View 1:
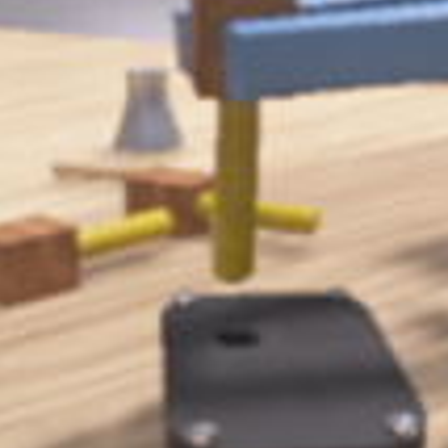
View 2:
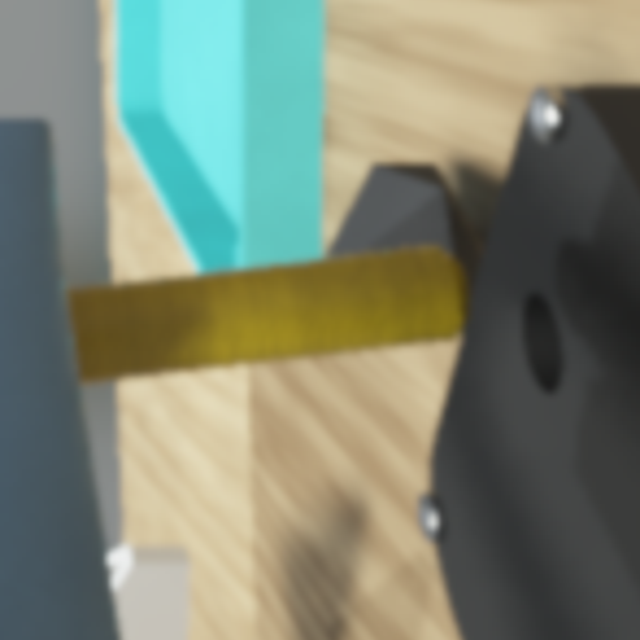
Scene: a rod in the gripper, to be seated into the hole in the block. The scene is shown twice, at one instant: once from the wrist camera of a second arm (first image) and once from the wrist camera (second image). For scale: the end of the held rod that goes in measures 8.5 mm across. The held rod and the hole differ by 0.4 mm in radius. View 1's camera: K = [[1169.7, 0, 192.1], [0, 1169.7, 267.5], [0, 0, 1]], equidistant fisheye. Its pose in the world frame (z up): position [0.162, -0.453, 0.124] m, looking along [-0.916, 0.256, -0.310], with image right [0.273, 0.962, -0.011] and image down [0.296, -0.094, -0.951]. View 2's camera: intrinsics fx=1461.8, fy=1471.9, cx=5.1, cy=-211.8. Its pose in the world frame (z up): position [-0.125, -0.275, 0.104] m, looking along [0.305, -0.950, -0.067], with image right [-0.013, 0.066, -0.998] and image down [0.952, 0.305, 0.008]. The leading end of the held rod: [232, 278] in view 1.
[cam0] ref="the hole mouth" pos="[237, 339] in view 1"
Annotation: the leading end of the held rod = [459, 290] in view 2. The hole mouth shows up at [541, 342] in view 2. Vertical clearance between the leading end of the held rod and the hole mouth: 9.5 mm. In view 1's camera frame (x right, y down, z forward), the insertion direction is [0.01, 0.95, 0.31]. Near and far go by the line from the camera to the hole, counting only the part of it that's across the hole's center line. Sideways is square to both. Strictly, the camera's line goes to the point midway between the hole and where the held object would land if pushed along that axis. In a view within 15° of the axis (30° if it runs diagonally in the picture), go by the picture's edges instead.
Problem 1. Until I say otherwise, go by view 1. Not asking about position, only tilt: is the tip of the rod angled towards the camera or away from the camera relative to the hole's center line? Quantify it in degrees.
Away, 5°
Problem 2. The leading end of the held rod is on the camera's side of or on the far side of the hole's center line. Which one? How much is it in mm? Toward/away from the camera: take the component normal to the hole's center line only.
Far side, 7 mm
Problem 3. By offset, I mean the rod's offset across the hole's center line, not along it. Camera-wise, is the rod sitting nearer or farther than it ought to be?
farther
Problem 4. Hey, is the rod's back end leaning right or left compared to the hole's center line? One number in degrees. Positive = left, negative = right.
-2
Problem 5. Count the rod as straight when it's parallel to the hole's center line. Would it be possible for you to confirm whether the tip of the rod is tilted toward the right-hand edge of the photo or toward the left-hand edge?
It is tilted toward the left-hand edge.
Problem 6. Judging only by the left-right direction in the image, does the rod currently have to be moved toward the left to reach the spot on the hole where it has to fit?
No
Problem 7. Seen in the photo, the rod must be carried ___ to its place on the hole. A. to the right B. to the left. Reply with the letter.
A
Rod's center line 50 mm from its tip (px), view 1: [241, 20]
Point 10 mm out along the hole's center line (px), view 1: [237, 288]
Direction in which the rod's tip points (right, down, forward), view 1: [-0.02, 0.92, 0.40]
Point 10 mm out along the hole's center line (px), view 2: [440, 346]
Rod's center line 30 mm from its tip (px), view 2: [142, 328]
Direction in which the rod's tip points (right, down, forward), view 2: [0.99, -0.10, 0.04]
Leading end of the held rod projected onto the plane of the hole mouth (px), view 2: [558, 287]
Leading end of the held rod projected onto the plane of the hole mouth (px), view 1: [232, 324]
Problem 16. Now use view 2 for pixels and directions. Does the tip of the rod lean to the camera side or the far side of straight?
It leans to the camera side, by 3°.
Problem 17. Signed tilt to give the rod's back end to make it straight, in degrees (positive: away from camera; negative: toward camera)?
-3°
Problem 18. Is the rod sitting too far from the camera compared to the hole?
No
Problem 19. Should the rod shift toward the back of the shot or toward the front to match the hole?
Toward the back
